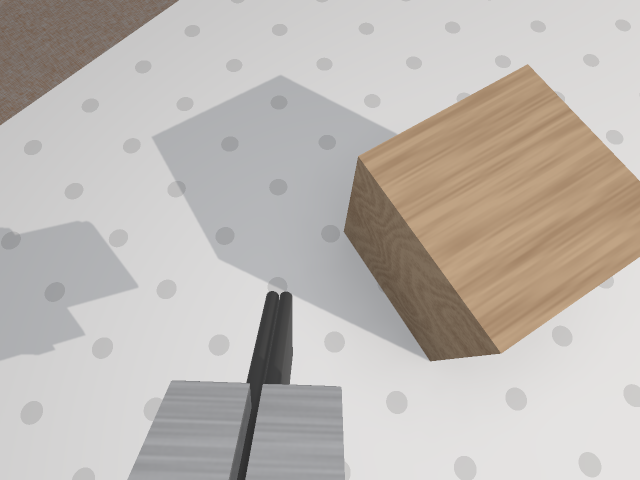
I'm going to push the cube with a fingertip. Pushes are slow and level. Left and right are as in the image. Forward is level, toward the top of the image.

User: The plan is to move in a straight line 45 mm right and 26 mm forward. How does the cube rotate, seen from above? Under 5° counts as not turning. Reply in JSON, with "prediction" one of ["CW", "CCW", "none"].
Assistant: {"prediction": "none"}

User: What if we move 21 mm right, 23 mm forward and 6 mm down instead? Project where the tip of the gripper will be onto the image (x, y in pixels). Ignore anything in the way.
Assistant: [354, 250]
